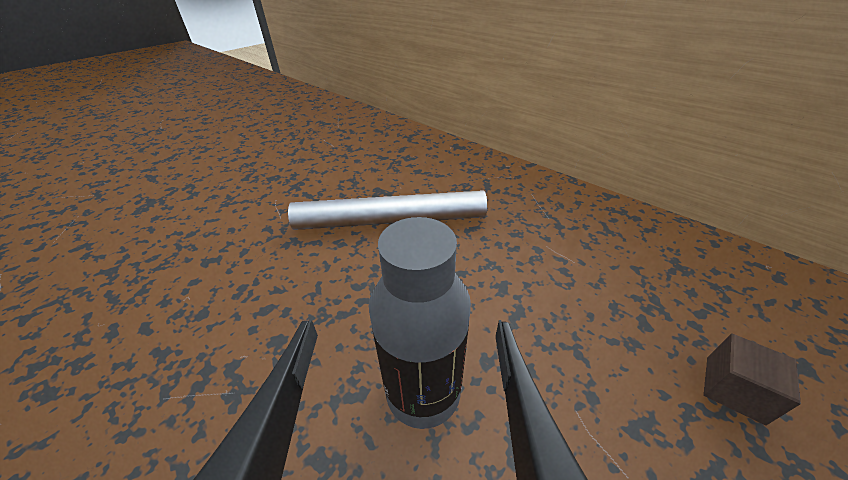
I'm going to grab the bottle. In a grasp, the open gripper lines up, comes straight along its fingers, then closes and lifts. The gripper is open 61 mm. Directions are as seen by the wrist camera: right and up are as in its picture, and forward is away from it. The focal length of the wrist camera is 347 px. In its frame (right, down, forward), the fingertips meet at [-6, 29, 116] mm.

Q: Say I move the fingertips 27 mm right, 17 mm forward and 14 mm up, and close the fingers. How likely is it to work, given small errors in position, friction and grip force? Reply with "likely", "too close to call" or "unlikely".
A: unlikely
